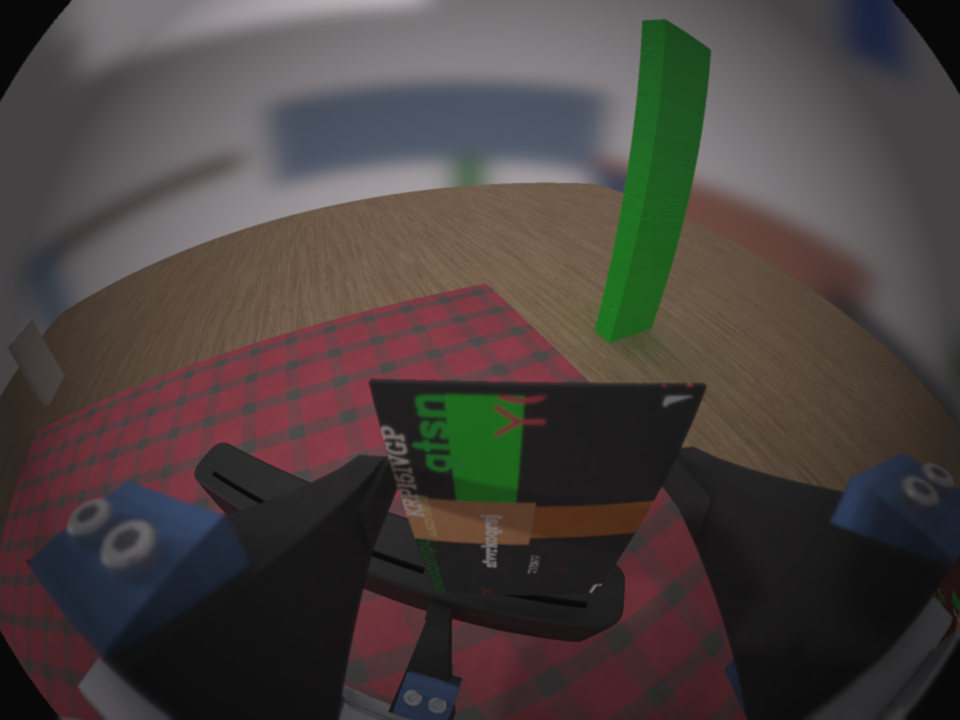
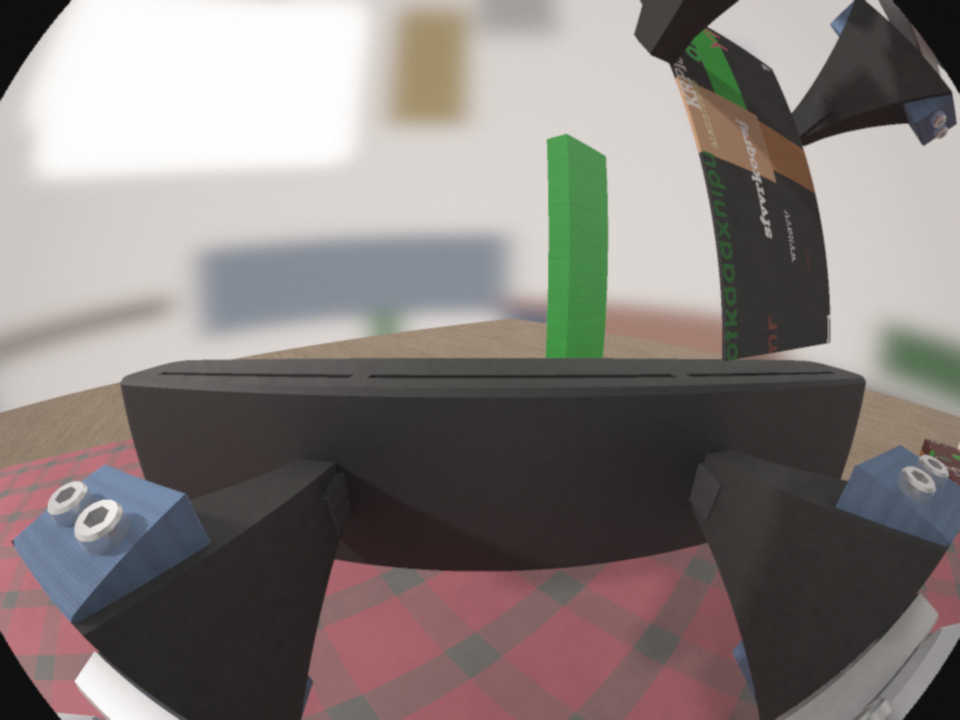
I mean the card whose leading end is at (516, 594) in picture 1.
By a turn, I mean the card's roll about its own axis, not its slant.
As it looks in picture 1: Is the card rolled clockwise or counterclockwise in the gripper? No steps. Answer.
clockwise
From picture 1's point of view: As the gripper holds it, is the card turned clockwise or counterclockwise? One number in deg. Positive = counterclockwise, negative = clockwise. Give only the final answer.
-2.6
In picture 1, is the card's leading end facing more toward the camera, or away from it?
away
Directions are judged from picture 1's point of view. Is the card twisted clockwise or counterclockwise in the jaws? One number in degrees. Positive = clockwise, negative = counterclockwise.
+2.6
